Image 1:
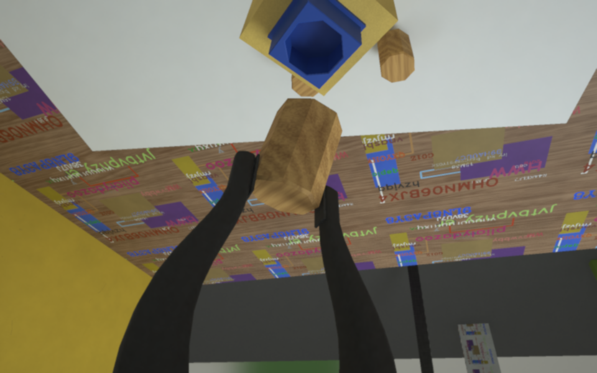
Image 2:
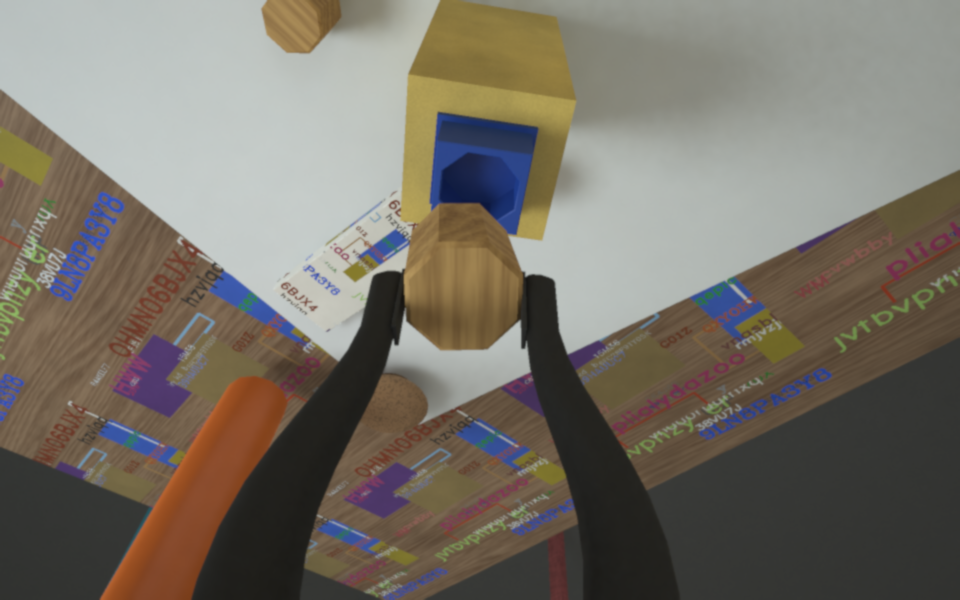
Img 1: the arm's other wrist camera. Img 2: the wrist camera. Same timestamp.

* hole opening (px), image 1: (314, 49)
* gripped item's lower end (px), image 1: (310, 118)
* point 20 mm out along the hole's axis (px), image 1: (312, 72)
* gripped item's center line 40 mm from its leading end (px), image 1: (281, 197)
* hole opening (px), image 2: (479, 190)
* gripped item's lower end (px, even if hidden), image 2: (459, 248)
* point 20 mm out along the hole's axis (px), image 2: (476, 219)
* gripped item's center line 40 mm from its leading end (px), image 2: (464, 299)
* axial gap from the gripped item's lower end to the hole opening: 45.5 mm
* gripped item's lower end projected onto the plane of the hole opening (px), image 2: (468, 176)
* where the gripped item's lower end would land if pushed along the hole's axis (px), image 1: (315, 61)
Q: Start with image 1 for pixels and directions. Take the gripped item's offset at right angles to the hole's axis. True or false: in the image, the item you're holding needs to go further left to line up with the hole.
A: True
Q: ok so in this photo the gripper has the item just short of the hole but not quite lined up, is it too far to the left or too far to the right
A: too far to the right
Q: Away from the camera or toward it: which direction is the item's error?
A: Away from the camera.
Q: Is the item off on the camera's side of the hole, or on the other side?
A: the other side
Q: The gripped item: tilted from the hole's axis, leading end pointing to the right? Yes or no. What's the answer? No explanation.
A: yes
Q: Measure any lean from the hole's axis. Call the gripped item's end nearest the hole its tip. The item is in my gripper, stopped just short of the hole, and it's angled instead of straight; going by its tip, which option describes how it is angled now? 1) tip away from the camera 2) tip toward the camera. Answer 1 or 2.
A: 2
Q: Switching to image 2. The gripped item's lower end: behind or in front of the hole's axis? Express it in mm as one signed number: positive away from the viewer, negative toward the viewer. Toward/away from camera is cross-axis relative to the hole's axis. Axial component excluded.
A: -5.1
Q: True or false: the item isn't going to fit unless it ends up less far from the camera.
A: False
